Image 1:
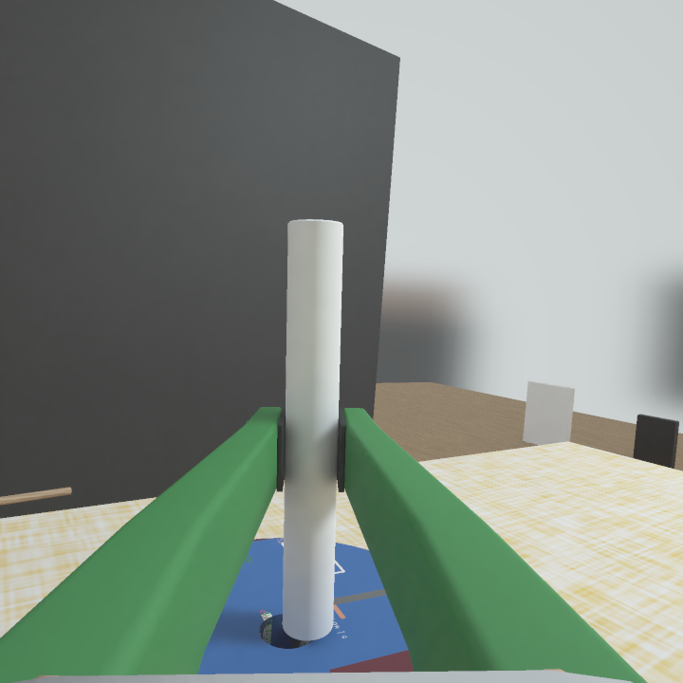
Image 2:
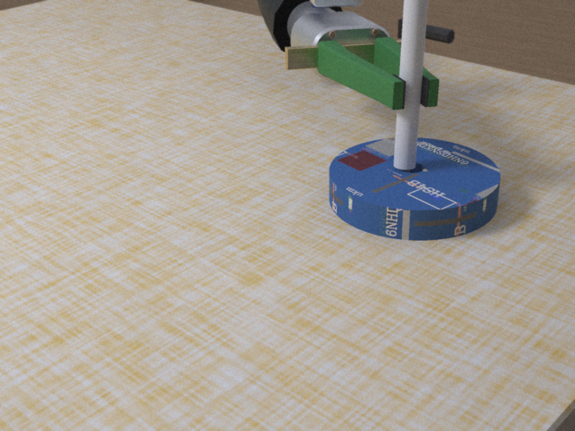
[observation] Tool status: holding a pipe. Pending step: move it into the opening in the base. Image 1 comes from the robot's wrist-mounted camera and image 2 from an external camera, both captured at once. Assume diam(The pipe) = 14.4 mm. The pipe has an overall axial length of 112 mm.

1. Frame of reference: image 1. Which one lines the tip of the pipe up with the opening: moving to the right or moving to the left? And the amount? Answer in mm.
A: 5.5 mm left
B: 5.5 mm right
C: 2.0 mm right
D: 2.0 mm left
A
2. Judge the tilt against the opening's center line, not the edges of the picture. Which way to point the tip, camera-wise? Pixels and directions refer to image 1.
Toward the camera.
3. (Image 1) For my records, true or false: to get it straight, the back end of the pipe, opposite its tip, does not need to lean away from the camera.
False
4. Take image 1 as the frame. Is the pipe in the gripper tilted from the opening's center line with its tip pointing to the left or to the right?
right
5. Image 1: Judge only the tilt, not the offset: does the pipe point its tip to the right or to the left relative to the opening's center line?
right
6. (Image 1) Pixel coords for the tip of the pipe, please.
(307, 623)
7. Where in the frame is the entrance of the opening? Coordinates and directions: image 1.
(287, 630)
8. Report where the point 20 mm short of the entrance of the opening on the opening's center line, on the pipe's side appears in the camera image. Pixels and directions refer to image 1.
(292, 561)
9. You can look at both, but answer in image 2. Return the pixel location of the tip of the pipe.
(404, 165)
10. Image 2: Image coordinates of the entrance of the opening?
(412, 167)
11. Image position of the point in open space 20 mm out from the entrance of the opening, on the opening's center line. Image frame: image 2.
(413, 140)
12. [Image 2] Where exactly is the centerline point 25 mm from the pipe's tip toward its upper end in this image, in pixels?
(406, 129)
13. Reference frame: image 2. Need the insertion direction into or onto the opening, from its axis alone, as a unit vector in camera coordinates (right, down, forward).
[0.03, 0.88, 0.48]
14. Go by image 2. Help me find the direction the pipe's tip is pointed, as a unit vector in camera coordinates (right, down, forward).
[0.00, 0.91, 0.42]
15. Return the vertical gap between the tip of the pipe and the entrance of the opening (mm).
2.2 mm
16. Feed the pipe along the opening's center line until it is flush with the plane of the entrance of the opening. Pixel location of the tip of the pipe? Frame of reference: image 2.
(404, 168)
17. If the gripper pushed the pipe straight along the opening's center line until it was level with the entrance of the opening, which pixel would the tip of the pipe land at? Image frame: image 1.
(307, 630)
